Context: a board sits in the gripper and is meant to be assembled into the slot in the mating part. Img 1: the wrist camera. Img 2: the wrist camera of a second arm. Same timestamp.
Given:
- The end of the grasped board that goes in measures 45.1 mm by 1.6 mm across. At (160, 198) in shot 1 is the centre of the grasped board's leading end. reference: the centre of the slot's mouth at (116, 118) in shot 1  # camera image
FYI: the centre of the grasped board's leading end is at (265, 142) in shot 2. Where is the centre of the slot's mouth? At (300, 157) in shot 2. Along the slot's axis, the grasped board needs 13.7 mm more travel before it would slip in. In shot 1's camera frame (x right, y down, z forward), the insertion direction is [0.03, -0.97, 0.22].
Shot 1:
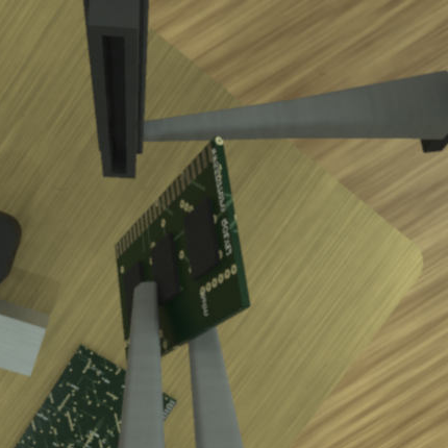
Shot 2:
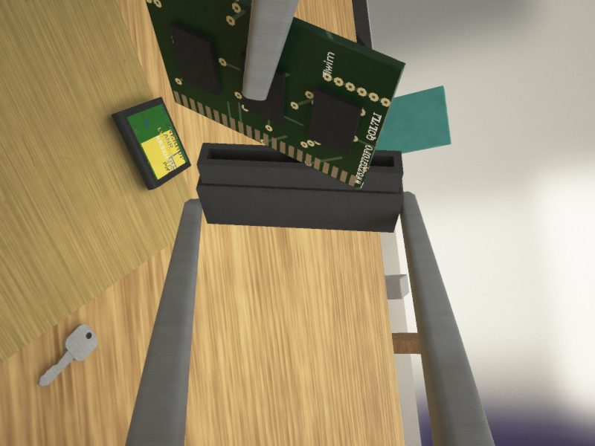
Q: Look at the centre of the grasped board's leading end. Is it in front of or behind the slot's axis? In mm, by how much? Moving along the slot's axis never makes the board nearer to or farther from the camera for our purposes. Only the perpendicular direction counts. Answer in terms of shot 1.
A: Behind, 7 mm
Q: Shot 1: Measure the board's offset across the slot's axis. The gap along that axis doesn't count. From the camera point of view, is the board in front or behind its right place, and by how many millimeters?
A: Behind, 7 mm
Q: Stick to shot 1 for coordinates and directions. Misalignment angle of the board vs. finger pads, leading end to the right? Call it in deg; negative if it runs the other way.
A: -4
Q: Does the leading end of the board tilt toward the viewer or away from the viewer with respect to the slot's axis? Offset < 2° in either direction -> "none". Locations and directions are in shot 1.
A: Away
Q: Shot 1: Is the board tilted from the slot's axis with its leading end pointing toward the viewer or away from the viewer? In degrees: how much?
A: Away, 4°
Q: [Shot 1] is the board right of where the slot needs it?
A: yes
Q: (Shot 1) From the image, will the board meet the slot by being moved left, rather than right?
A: Yes
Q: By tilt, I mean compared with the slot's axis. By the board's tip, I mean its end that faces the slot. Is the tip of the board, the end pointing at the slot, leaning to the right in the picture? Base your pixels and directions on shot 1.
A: No
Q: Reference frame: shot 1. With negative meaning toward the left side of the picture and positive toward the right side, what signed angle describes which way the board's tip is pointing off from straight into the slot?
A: -8°
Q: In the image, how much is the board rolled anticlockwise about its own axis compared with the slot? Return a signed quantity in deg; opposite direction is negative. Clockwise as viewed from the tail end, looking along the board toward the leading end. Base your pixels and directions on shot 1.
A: -24
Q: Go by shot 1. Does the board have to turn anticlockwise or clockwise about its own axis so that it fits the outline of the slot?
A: Anticlockwise
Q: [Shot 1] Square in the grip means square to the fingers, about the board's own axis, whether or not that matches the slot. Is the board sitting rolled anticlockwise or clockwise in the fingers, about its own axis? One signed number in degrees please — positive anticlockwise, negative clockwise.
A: -29
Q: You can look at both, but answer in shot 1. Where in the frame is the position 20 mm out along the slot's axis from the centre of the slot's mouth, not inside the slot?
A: (111, 212)
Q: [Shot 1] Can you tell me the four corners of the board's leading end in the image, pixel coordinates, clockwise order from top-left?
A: (213, 136), (221, 138), (121, 244), (115, 243)
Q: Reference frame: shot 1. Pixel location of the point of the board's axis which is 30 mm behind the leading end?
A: (178, 338)
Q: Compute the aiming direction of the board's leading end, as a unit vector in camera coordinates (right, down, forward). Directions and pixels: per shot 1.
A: [-0.12, -0.95, 0.29]
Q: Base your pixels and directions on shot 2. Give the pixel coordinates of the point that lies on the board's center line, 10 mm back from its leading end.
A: (264, 109)
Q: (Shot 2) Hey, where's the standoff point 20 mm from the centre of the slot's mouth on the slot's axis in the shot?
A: (299, 90)
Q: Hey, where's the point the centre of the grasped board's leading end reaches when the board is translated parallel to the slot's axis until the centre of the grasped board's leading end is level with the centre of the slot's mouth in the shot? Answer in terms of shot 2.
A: (270, 184)
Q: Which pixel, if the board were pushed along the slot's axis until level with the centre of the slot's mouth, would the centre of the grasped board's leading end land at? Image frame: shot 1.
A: (162, 138)
